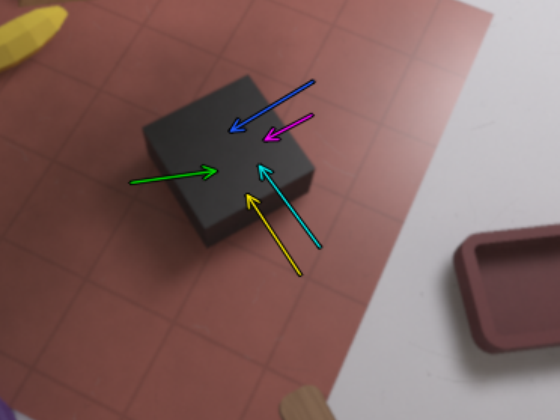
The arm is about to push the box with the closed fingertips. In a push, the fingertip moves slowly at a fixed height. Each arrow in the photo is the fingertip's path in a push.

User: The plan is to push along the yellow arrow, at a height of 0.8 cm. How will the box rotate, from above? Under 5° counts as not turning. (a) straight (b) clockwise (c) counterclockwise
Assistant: a
